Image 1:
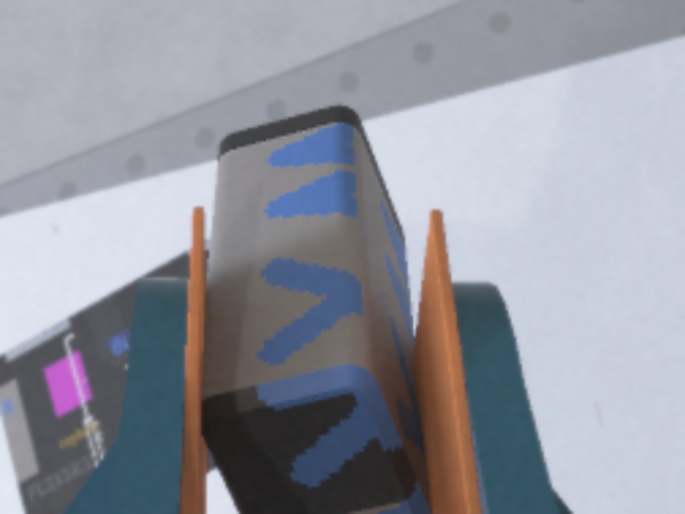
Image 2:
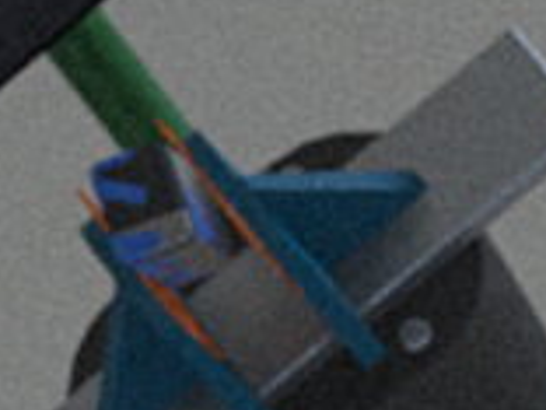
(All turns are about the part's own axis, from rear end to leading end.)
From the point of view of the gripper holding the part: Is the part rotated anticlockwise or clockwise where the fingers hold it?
Anticlockwise
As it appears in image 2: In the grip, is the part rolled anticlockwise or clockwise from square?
Clockwise
